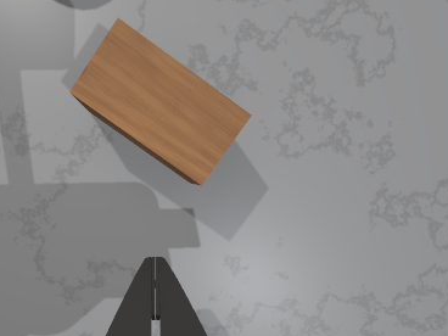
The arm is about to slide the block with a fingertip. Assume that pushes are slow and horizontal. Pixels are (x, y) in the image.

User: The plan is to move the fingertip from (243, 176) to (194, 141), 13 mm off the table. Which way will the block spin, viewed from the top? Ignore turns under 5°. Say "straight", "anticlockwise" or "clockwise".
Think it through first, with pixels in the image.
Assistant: In the image, it goes mostly left.
The center of mass is at (159, 113).
The push's line passes through the center of mass.
Pushing left, through the center of mass, slides it with almost no turn.
Answer: straight
